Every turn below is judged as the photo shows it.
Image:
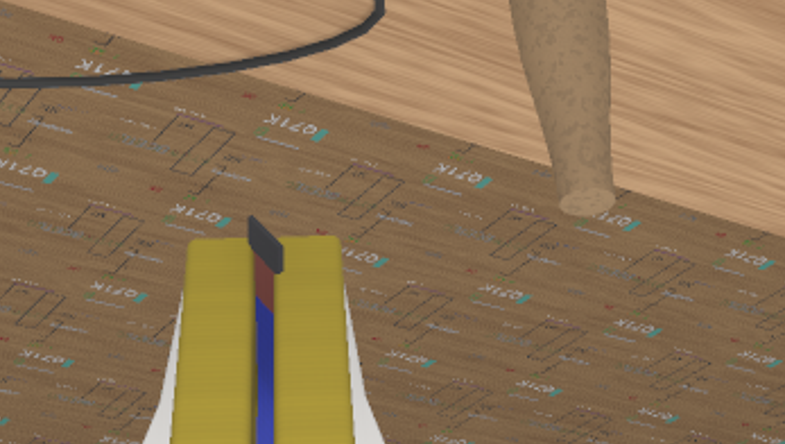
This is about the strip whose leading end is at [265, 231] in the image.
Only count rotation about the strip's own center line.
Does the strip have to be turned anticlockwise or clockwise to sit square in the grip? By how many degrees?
Clockwise, 28.3°
